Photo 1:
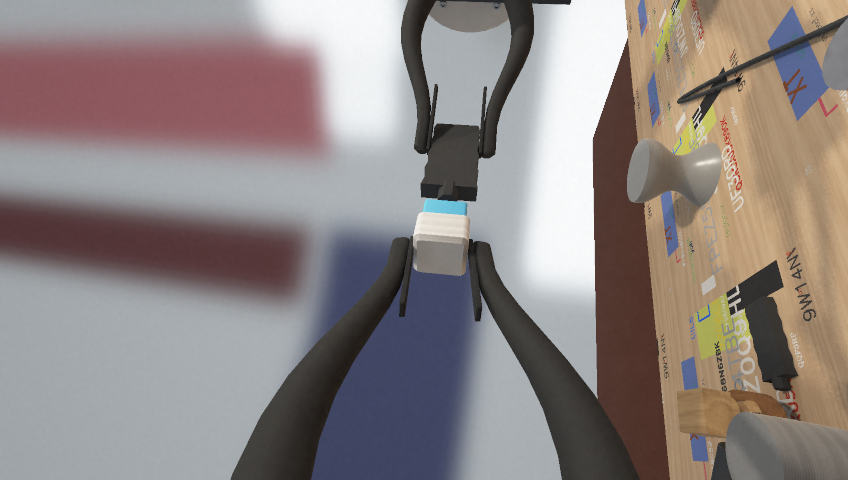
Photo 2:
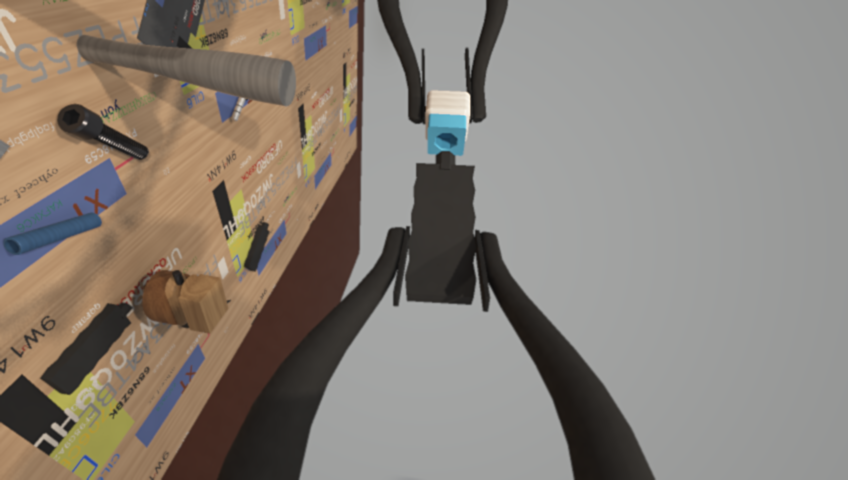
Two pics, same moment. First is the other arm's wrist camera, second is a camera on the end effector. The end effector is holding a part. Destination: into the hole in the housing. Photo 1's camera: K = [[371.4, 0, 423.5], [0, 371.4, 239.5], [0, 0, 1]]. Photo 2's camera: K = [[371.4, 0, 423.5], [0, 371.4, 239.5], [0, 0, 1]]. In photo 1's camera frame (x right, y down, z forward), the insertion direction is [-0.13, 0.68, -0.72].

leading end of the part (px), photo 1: [447, 202]
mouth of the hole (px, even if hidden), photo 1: [445, 217]
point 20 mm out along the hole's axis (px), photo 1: [449, 189]
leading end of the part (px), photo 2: [445, 157]
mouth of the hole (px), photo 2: [446, 141]
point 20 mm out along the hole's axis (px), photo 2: [444, 175]
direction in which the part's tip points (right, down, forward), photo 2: [0.06, -0.85, 0.52]
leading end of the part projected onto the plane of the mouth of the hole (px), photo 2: [446, 141]
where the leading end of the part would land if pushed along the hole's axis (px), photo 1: [445, 217]

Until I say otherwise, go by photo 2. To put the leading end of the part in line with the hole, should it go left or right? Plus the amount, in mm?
0.0 mm
